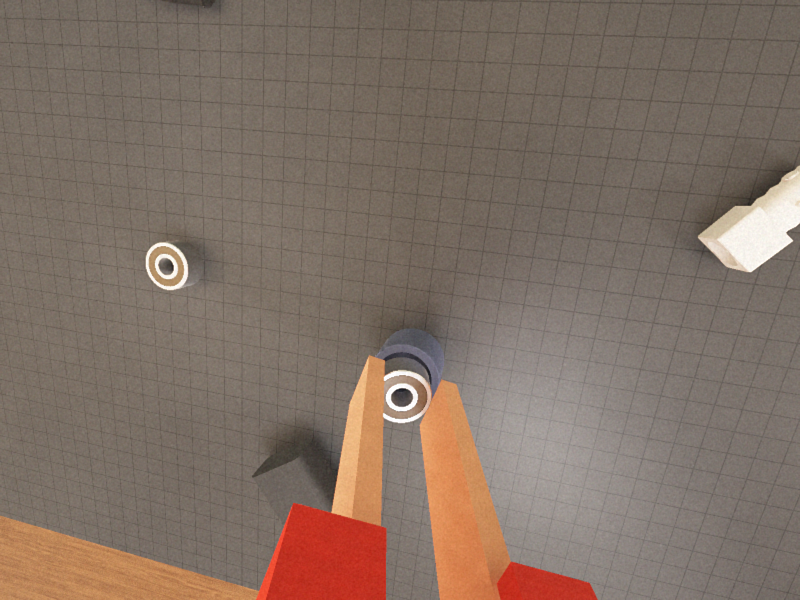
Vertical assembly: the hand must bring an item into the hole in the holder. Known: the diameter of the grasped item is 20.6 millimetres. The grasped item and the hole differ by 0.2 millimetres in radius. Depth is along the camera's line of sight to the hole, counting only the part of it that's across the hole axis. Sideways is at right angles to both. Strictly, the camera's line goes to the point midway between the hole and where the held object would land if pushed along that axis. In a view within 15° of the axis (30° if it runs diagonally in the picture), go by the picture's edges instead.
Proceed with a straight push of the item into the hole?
Not yet. Swing the item's back end 14° left, pivoting on its leading end. Then guide it straight in.
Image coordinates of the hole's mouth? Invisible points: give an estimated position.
x=403, y=378
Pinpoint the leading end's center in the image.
x=401, y=382
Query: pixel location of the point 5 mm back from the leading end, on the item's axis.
x=401, y=390
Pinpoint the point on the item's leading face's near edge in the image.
x=411, y=359
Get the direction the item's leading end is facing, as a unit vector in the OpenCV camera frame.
[-0.03, -0.32, 0.95]
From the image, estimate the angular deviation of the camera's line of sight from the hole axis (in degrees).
27°
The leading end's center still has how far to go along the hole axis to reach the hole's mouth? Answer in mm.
2.9 mm
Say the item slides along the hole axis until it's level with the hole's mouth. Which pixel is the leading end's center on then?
x=402, y=379
